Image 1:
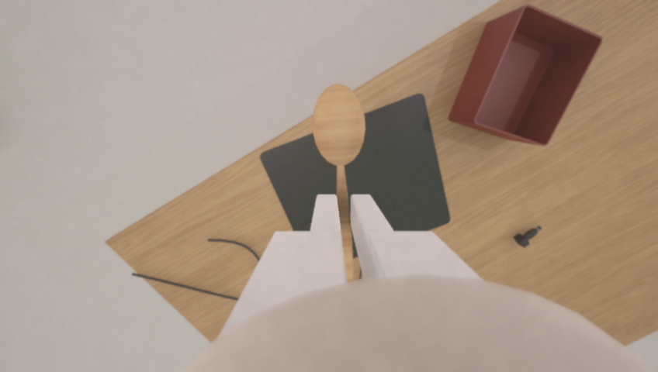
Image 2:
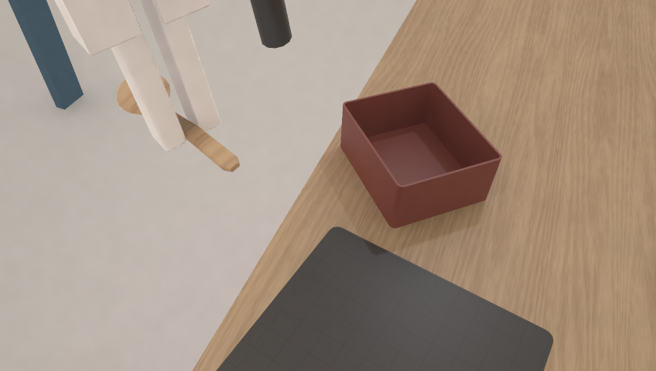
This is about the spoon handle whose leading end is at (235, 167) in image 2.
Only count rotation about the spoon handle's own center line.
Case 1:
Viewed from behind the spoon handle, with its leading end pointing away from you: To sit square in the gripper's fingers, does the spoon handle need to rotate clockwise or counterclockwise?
Counterclockwise
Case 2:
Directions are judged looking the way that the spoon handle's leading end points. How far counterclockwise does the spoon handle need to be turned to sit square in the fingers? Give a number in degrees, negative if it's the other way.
10
